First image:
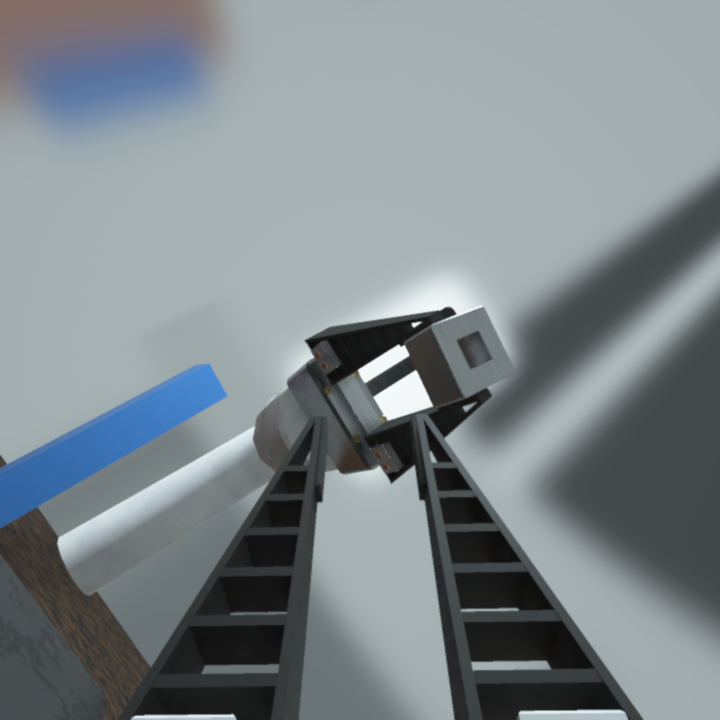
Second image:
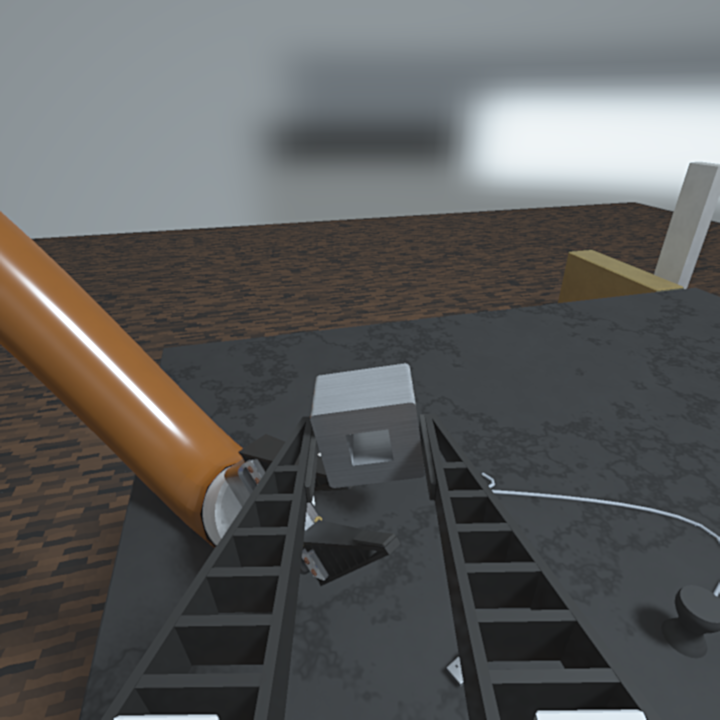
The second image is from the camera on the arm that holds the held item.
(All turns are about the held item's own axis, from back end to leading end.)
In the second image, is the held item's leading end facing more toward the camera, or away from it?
Away

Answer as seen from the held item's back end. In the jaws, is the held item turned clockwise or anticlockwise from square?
Anticlockwise
